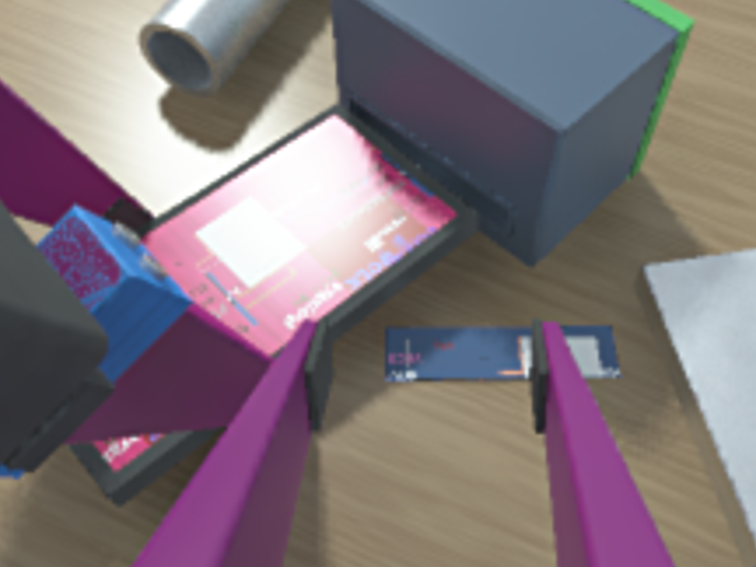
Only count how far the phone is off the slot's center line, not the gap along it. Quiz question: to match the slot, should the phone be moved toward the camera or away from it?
Toward it
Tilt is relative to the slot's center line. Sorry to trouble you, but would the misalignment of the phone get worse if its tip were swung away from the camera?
No
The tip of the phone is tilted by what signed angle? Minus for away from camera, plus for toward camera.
+5°
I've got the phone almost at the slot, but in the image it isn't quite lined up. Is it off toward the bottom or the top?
top
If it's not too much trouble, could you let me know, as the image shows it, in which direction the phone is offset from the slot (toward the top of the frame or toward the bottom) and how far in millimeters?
Toward the top of the frame, 3.2 mm
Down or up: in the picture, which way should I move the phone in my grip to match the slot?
down
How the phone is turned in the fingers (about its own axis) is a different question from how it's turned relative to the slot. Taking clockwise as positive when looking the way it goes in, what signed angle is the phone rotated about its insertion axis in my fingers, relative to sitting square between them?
-5°
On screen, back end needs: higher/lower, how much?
Lower, 2°
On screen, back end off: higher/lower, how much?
Higher, 2°
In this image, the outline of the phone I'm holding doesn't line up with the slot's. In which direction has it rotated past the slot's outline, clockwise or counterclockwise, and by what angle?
Counterclockwise, 4°.
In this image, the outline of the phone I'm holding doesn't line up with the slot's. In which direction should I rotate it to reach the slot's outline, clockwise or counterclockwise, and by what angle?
Clockwise, 4°.
